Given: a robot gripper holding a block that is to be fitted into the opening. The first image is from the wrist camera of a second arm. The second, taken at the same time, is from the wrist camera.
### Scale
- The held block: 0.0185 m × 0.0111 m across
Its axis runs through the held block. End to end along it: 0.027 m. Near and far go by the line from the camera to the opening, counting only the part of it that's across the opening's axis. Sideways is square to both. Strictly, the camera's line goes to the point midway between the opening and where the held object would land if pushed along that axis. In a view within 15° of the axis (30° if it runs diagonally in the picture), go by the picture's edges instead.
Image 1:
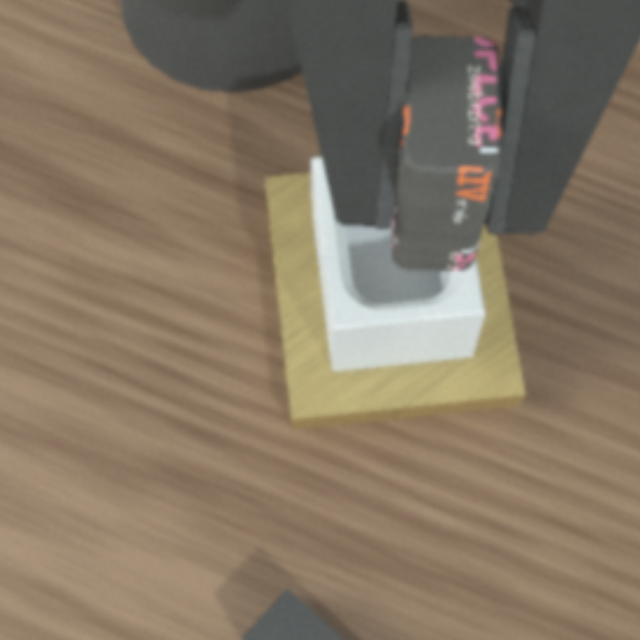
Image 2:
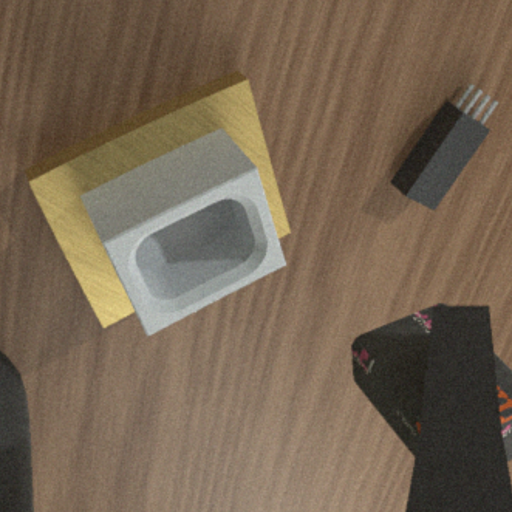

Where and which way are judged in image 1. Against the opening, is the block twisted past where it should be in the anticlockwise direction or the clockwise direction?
clockwise

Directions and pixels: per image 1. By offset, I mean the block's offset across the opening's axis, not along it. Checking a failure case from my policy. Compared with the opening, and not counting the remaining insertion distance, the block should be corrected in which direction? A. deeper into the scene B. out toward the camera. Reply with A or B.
A

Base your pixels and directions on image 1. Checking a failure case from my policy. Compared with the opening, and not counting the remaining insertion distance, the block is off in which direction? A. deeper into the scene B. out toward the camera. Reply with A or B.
B

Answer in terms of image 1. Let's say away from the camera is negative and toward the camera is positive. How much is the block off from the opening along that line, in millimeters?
+19.1 mm

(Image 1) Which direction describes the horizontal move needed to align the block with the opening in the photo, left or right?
Left

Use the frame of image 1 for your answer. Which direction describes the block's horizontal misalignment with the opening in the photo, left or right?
Right

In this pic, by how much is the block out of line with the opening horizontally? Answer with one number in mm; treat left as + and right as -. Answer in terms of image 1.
-5.1 mm
